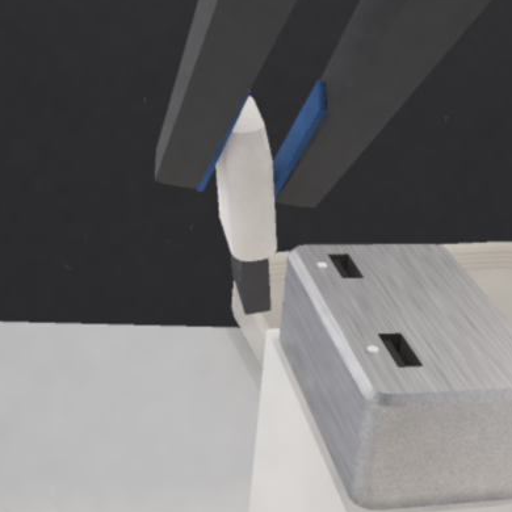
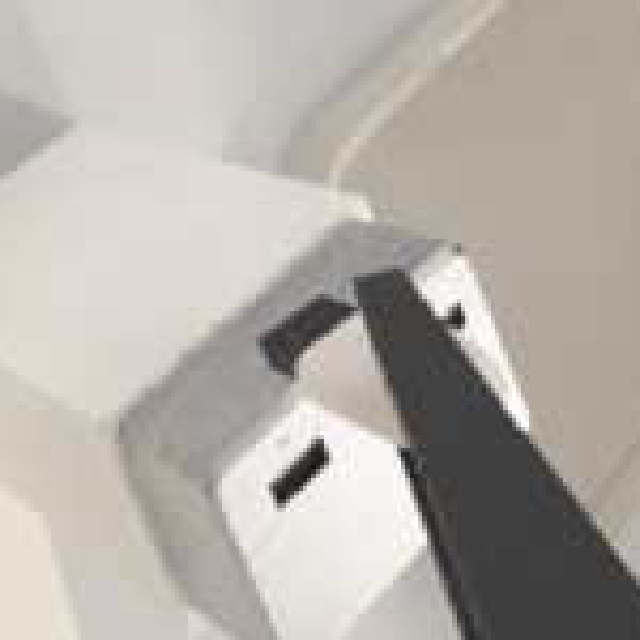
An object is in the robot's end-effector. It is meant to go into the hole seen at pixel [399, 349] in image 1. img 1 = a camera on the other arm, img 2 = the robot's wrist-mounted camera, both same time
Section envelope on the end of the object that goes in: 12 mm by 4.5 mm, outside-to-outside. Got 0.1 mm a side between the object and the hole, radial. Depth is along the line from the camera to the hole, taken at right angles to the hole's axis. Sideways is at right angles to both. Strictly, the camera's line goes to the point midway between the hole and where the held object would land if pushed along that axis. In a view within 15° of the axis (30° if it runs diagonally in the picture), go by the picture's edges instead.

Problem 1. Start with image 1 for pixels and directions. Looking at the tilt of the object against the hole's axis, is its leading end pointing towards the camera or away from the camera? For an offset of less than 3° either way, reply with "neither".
away
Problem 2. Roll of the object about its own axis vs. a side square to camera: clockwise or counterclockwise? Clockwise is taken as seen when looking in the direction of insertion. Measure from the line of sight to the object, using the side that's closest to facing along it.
counterclockwise
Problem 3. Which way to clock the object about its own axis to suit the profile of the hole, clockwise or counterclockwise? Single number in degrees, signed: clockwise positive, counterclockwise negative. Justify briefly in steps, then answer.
Across its leading end, its midline runs from (238, 294) to (264, 290)
Matched to the hole, that would run from (238, 294) to (264, 290)
So it's rolled about 0°
=> 0
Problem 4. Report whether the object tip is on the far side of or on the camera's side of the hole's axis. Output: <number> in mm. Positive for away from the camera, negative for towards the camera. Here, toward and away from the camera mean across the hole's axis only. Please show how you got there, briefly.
Image 1: leading end at (251, 292), hole at (399, 349)
Image 2: leading end at (295, 331), hole at (300, 472)
Let g be the gap along the axis, d the offset away from image 1's camera, and s the offset to the right in image 1
s ≈ -27.0 mm
In image 1 it looks 5.5 mm out along the axis: 0.88 g + 0.47 d + 0.04 s = 5.5
In image 2 it looks -16.3 mm across the axis (down is positive): -0.62 d + 0.78 s = -16.3
Solving: g = 11.6 mm, d = -7.7 mm
=> -7.7
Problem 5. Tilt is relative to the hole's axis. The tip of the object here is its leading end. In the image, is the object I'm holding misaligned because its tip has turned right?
Yes
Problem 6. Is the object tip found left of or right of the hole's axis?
left
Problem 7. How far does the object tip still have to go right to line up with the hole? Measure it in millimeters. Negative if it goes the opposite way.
27.0
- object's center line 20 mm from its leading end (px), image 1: (245, 192)
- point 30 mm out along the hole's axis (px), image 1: (422, 194)
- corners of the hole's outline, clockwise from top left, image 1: (377, 333), (401, 332), (423, 366), (398, 367)
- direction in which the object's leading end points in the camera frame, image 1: [0.01, 0.86, 0.52]
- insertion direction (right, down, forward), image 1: [-0.11, 0.93, 0.34]
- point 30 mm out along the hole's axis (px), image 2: (472, 565)
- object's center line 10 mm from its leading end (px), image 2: (337, 348)
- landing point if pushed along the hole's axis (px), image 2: (238, 308)
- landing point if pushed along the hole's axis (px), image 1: (246, 352)
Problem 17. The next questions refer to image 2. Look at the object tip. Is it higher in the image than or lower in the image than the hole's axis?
higher
